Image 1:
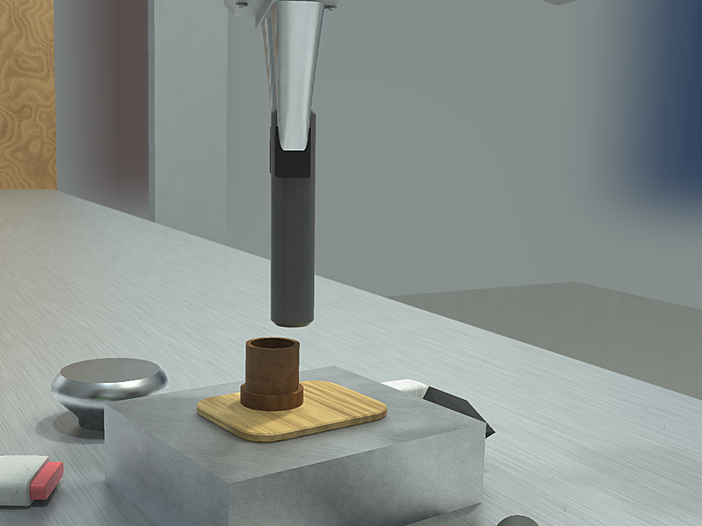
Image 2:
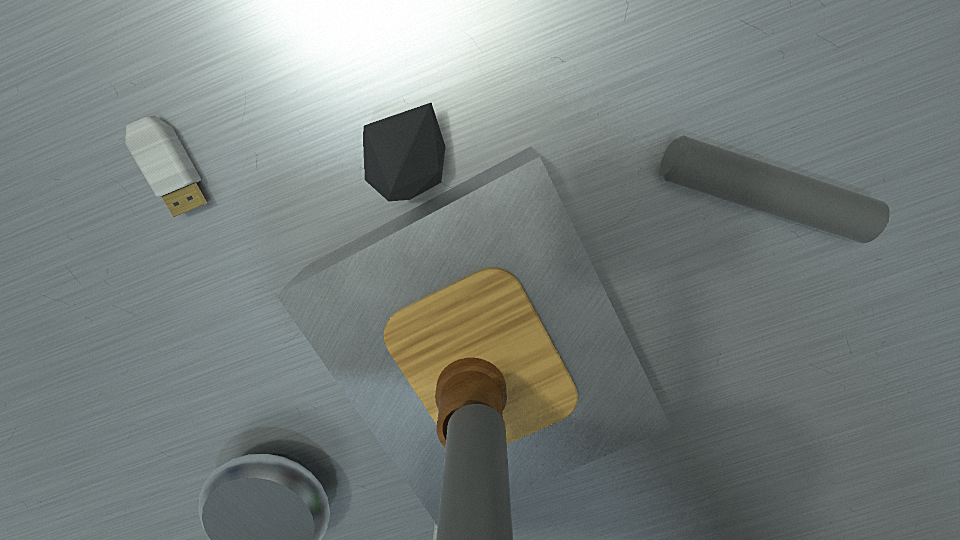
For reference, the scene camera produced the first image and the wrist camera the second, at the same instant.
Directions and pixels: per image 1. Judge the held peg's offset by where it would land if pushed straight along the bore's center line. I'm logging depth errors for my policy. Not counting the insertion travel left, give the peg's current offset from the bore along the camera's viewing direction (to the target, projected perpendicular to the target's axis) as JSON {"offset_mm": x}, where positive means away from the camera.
{"offset_mm": -1.6}
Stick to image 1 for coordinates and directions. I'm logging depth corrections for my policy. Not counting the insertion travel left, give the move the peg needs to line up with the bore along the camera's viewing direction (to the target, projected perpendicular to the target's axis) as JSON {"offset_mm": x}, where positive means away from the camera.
{"offset_mm": 1.6}
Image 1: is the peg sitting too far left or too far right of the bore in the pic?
too far right
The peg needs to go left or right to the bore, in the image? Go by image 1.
Left
